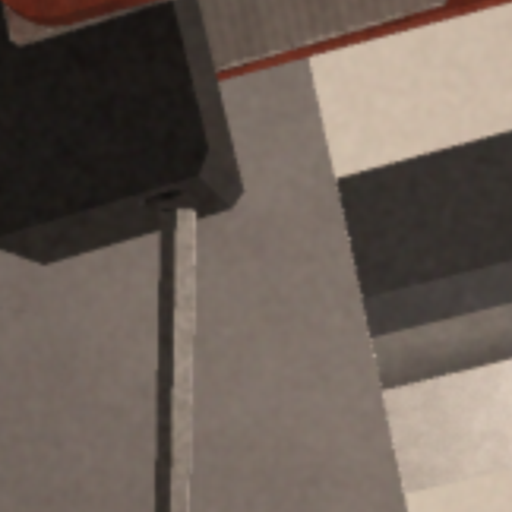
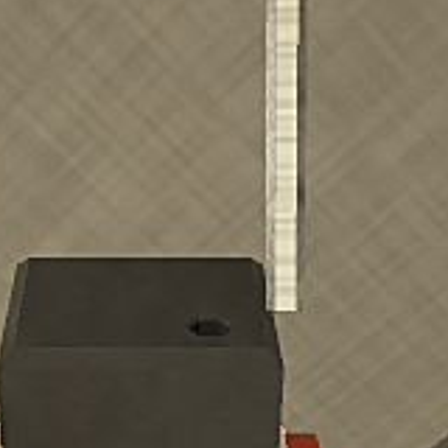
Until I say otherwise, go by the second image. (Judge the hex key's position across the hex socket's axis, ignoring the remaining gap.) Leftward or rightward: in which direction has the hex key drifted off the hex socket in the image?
Rightward
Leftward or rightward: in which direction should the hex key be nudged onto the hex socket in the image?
Leftward
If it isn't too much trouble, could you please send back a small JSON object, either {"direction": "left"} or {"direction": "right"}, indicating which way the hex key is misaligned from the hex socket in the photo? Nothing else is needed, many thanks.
{"direction": "right"}
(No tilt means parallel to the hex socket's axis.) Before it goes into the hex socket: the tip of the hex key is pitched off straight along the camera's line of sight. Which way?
Toward the lens
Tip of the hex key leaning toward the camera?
Yes
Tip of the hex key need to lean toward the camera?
No
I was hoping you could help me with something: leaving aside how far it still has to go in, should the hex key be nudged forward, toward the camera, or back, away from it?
back
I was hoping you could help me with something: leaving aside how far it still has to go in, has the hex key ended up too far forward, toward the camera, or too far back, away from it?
forward
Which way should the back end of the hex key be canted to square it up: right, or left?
It should be canted right.
